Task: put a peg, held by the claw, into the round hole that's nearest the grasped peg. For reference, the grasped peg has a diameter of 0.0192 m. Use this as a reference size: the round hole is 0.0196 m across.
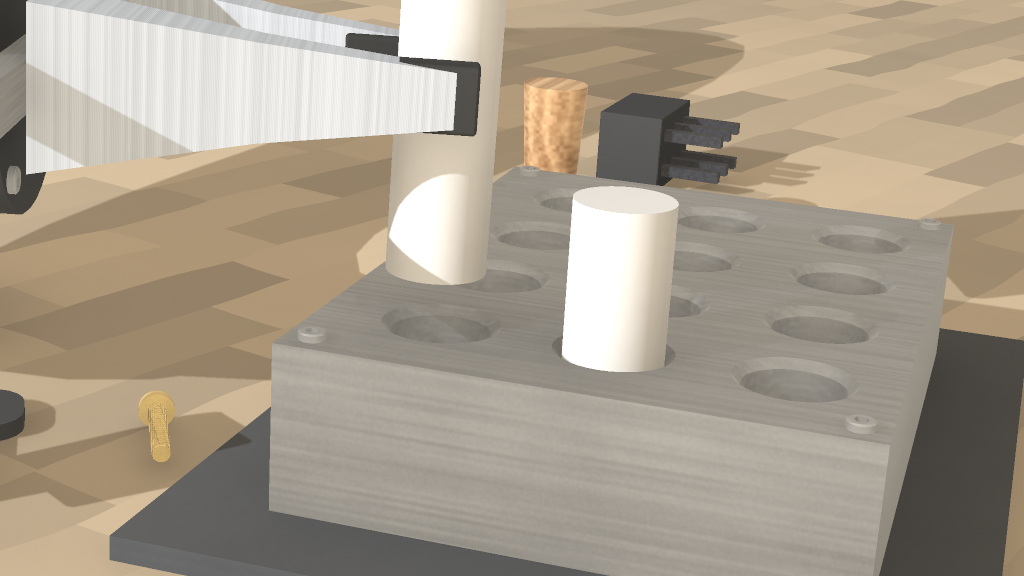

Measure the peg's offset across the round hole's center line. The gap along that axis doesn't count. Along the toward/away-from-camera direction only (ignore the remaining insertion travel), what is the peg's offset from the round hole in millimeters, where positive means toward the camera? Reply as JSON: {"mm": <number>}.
{"mm": -4}
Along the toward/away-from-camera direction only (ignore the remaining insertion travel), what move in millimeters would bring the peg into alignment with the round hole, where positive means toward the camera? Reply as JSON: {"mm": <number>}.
{"mm": 4}
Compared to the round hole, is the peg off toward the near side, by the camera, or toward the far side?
Toward the far side, 4 mm.
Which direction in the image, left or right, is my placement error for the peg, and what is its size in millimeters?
Left, 2 mm
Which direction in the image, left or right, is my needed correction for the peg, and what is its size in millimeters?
Right, 2 mm
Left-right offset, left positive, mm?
2 mm
